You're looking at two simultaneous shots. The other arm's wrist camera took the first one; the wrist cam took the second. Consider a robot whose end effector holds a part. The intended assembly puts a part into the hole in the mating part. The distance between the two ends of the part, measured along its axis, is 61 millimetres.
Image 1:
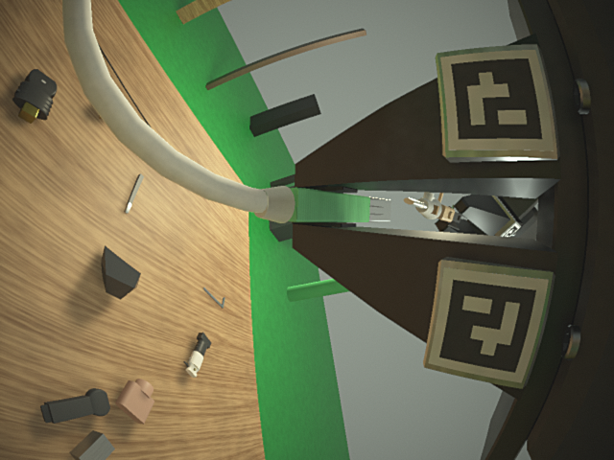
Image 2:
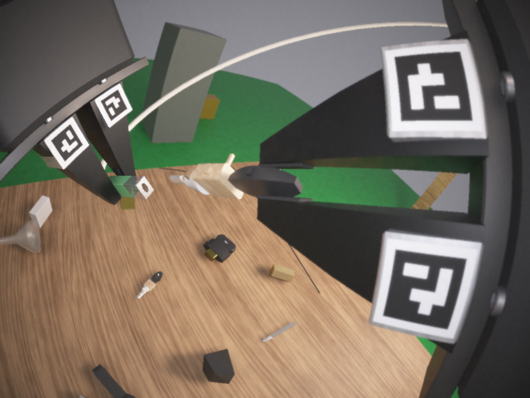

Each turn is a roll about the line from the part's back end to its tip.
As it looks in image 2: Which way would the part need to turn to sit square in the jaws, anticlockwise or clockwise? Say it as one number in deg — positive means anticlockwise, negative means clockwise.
31
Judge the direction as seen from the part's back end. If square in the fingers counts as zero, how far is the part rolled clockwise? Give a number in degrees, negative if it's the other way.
31
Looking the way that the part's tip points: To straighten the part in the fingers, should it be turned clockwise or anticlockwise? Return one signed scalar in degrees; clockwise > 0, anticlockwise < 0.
-31
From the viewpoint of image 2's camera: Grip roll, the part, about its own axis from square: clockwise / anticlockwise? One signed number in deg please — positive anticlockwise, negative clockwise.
-31
